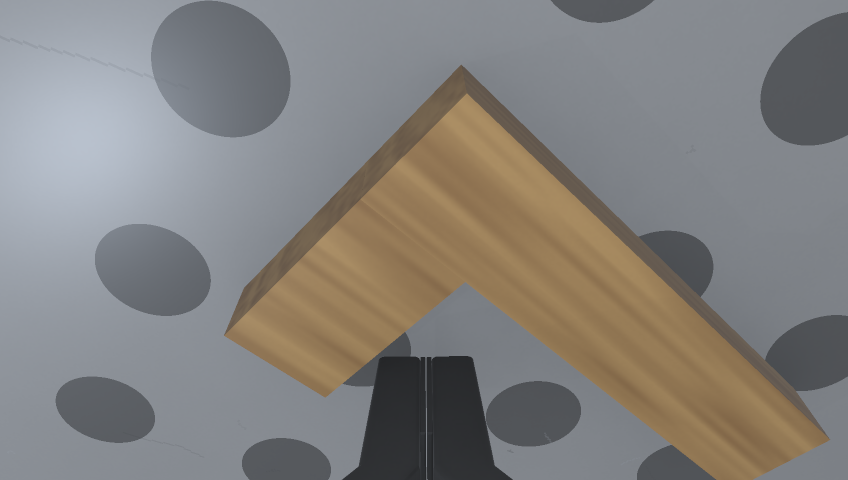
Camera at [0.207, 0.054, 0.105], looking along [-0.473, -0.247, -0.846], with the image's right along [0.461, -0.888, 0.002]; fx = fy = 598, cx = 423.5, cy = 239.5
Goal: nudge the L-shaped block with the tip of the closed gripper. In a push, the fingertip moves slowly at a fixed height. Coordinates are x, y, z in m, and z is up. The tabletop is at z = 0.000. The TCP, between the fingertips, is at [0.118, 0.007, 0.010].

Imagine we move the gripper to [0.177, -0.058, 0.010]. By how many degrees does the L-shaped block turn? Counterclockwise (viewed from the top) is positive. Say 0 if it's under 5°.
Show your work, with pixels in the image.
The push goes from [426, 393] to [843, 314].
In the image, it goes mostly right.
The center of mass is at [547, 304]. Projected to the push's height, it's at [549, 311].
The push's line passes below the center of mass.
Pushing right, below the center of mass, turns it counterclockwise.
Answer: 36

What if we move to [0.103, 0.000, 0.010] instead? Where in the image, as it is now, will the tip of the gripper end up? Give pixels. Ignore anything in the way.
[426, 441]
